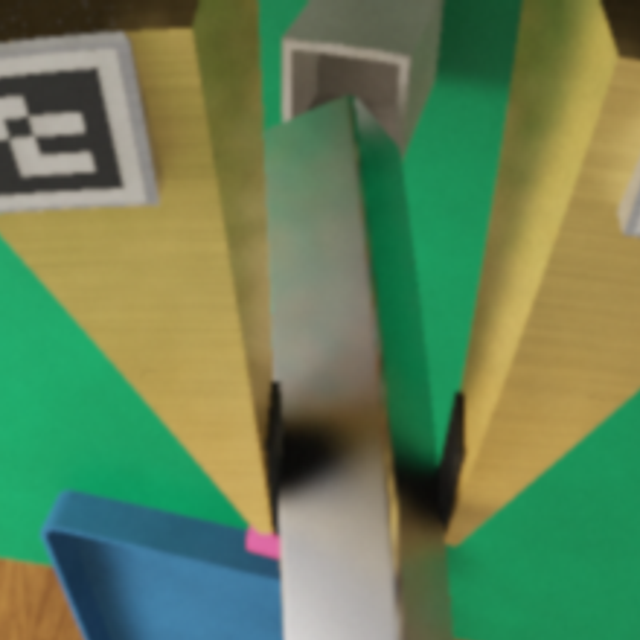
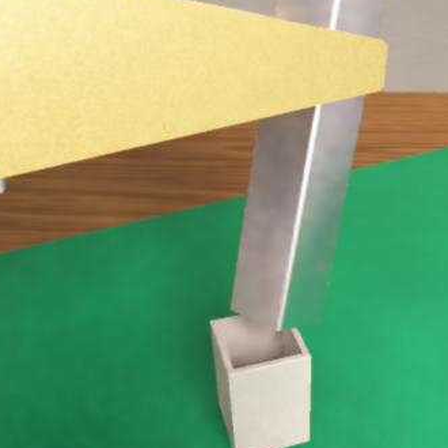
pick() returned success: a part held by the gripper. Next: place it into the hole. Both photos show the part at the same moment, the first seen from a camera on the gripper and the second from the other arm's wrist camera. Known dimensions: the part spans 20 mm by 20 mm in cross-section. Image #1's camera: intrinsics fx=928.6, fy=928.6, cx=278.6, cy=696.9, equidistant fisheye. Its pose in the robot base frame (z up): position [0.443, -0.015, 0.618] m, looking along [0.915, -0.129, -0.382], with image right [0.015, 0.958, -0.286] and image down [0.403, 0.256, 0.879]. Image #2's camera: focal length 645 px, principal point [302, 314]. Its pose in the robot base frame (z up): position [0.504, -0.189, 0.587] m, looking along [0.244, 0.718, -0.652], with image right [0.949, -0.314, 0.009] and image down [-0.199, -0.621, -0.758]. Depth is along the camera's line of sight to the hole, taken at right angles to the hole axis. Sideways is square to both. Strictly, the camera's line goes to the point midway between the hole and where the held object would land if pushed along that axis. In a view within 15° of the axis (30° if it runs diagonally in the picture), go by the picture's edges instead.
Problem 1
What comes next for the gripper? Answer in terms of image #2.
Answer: Swing the part's rear end 11.2° left and 22.2° closer to the camera, pivoting on its tip. Turn it 30.1° clockwise, as seen from its rear end. Move the part 5.1 mm left and 1.2 mm closer to the camera. Then guide it straight in.

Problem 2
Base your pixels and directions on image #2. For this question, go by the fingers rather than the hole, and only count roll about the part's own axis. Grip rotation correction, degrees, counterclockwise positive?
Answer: -30.3°

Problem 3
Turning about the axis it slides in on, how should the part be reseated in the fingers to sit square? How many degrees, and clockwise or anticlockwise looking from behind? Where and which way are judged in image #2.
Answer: 30.3 degrees clockwise
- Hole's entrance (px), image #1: [343, 100]
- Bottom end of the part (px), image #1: [332, 141]
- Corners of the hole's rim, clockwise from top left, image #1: [290, 48], [400, 63], [393, 152], [291, 136]
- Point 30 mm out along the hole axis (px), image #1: [301, 180]
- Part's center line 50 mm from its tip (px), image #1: [351, 363]
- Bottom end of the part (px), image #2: [275, 315]
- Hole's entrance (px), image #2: [259, 337]
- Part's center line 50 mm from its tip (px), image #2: [306, 140]
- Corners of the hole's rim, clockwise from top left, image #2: [217, 322], [282, 309], [302, 353], [233, 369]
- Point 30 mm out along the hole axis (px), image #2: [255, 255]
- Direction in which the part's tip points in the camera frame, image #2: [-0.18, 0.94, 0.30]
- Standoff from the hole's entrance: 7.7 mm
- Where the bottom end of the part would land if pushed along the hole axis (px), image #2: [276, 334]
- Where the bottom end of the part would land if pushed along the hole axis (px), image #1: [341, 122]

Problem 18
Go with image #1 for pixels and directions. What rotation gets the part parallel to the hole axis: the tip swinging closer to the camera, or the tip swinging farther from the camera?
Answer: Farther

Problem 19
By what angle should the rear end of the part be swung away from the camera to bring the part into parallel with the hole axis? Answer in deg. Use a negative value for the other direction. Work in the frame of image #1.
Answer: -9.4
